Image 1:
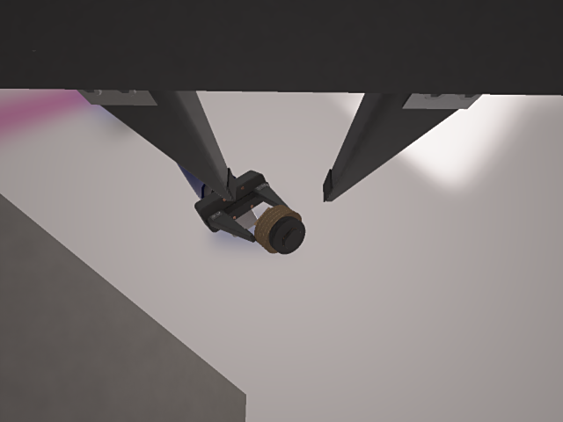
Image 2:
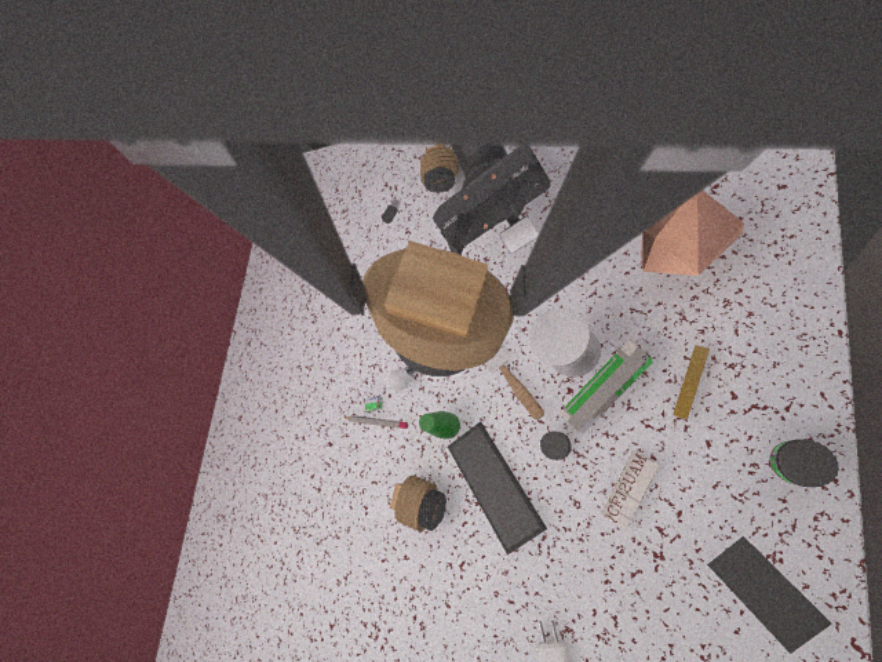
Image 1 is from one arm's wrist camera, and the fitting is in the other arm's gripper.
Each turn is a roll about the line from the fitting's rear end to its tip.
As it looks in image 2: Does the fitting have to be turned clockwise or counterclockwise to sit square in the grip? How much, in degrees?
18.2° counterclockwise

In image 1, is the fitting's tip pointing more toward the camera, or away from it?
Toward

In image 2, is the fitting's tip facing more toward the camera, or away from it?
Away

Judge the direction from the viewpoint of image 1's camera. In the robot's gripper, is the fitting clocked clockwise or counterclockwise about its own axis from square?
Counterclockwise
